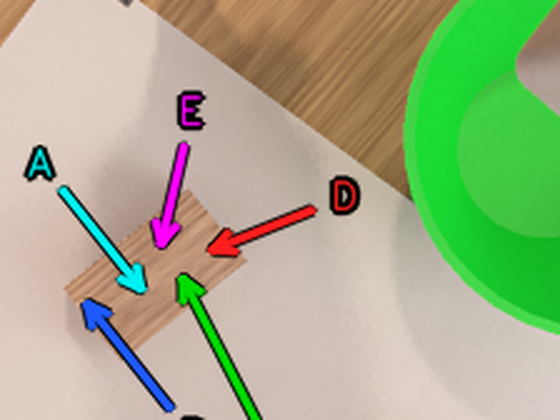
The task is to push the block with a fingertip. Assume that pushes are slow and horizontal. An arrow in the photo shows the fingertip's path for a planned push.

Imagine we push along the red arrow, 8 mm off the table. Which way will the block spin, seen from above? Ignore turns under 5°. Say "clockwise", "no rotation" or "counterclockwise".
no rotation
